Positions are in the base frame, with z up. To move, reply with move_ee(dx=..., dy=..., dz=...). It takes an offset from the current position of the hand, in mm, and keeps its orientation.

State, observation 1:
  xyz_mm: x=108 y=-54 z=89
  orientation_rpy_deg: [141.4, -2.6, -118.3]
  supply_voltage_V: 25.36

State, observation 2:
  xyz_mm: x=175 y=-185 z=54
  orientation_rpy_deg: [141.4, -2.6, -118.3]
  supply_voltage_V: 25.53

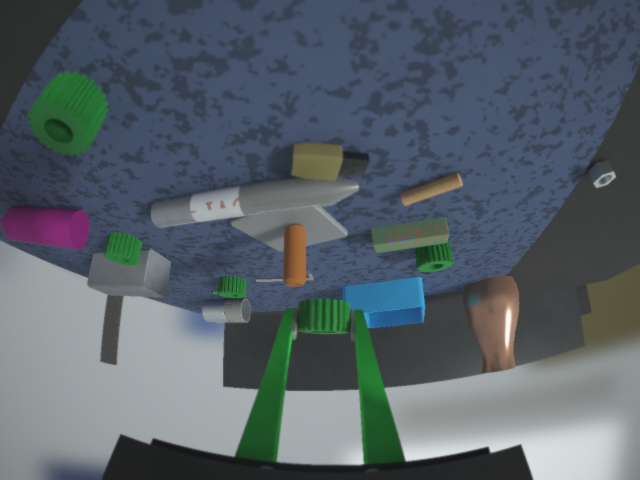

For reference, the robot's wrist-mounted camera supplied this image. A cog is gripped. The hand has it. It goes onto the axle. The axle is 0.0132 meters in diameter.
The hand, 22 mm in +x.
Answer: move_ee(dx=22, dy=0, dz=0)
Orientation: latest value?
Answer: [141.4, -2.6, -118.3]
